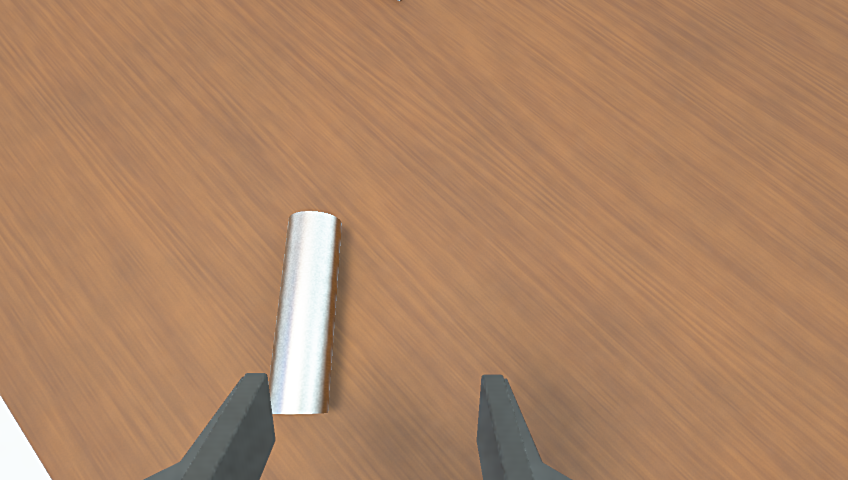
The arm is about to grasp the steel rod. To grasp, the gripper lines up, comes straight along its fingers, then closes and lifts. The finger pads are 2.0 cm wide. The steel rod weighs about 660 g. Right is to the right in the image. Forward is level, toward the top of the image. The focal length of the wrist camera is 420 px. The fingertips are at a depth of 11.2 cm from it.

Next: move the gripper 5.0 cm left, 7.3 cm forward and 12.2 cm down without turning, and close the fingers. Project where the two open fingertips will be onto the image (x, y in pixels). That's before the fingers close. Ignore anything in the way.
[266, 270] and [359, 272]

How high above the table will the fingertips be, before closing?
1.1 cm

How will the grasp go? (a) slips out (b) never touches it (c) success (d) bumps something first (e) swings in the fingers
c

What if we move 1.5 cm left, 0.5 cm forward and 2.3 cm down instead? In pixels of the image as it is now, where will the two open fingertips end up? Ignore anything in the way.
[251, 387] and [422, 388]

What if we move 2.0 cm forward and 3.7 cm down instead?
[310, 347] and [461, 348]

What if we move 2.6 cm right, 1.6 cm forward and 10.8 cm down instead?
[392, 369] and [497, 370]

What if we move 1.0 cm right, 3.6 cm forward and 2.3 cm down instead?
[335, 293] and [493, 295]

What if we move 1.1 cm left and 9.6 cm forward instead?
[275, 107] and [434, 110]

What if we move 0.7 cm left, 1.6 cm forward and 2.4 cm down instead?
[279, 353] and [445, 355]
